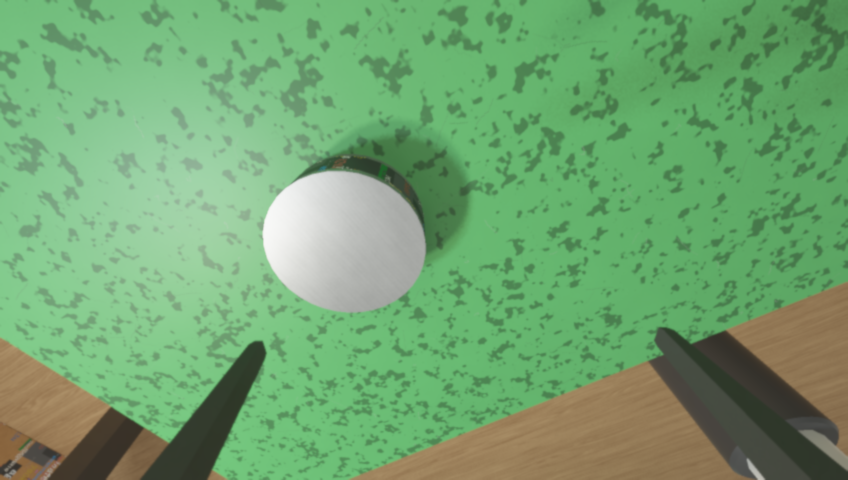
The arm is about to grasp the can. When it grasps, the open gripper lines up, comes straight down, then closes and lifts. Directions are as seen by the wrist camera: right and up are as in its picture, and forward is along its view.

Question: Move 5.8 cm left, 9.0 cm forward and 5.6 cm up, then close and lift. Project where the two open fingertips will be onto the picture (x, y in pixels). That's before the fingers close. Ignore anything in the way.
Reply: (234, 184) and (429, 178)

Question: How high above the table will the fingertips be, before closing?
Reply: 2.2 cm

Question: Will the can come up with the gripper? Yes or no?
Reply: No

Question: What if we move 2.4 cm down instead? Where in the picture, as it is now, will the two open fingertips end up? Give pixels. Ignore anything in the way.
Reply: (264, 441) and (656, 427)

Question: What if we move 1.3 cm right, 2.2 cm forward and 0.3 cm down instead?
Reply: (338, 334) and (651, 324)

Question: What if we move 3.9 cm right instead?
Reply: (418, 346) and (808, 333)
